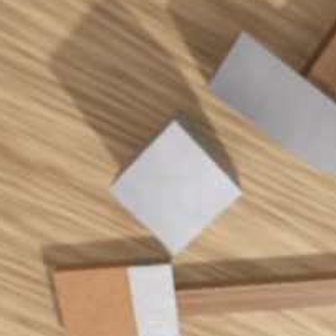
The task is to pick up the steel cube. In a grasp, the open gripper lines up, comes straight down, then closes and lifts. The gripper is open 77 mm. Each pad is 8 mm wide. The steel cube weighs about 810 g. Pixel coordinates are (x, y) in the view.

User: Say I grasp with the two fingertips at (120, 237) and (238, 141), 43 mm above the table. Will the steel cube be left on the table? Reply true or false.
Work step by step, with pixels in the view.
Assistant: Way in: clear.
The fingers overlap it by 4 mm from their tips.
Width at the pads: 47 mm
Once gripped, the pads press on it about 5° from head-on.
Weight: about 810 g
Center of mass: (177, 179), 1 mm horizontally from the middle of where it's gripped
The pads can hold that.
Answer: false
